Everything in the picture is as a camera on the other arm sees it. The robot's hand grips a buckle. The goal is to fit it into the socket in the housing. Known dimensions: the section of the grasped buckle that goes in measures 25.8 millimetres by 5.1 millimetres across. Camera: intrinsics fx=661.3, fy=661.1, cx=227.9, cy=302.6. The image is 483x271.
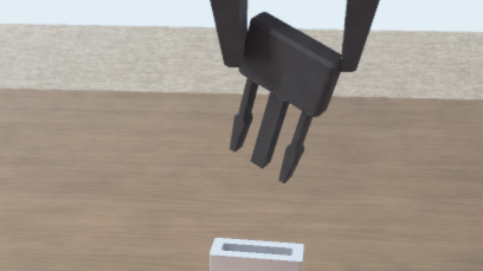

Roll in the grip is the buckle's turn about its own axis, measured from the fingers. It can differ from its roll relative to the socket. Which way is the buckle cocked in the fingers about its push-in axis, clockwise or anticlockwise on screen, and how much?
clockwise, 27°

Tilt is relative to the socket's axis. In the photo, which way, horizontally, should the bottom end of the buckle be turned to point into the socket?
Right

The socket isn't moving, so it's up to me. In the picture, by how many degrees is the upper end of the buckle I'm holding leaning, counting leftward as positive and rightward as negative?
-12°

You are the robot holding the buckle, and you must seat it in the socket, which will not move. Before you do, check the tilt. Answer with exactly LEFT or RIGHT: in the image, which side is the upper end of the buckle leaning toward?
RIGHT

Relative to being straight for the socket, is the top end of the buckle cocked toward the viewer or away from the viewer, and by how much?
Toward the viewer, 19°

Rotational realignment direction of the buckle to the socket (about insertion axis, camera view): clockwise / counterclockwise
counterclockwise

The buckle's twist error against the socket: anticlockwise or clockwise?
The twist error is clockwise.
